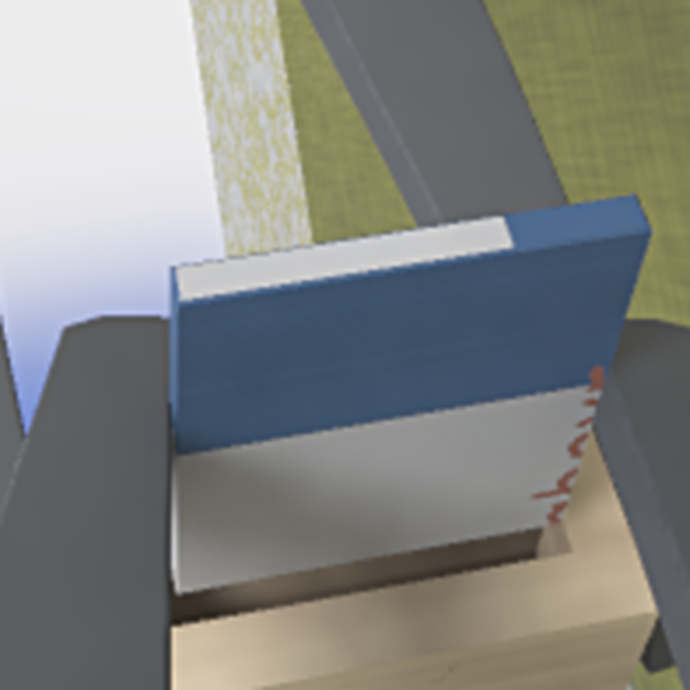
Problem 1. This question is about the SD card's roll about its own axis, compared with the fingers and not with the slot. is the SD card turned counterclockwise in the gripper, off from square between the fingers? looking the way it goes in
yes
